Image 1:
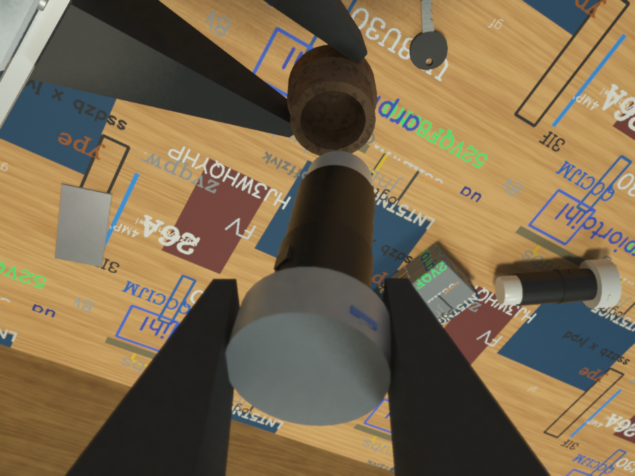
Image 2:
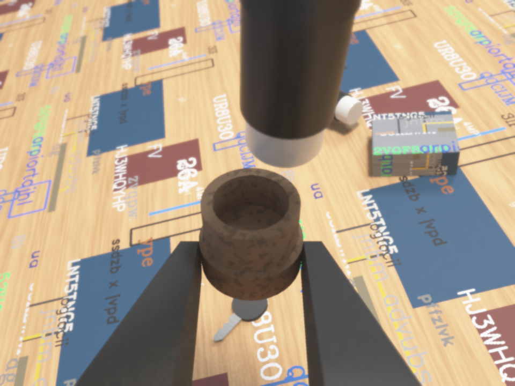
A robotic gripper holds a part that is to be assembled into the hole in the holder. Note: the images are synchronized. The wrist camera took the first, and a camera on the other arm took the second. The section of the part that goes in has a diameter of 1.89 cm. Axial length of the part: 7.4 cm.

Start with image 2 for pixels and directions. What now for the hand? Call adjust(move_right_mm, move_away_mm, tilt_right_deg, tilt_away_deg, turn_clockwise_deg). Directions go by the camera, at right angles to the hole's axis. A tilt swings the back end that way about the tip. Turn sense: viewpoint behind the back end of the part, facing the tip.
adjust(-7.8, -9.4, -2, 7, 0)
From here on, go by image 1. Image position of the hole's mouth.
(332, 121)
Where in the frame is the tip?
(339, 178)
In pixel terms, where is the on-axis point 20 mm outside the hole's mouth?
(334, 157)
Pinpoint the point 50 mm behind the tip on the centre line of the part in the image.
(320, 292)
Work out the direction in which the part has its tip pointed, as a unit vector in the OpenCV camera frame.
[0.12, -0.59, 0.80]
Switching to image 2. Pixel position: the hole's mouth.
(250, 201)
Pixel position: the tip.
(283, 140)
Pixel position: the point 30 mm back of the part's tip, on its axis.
(295, 33)
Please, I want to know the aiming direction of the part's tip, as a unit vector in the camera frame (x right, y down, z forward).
[-0.03, 0.62, 0.79]
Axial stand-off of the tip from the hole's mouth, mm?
12 mm
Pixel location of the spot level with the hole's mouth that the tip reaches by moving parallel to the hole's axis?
(281, 176)
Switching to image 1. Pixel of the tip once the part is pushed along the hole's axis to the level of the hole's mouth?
(338, 156)
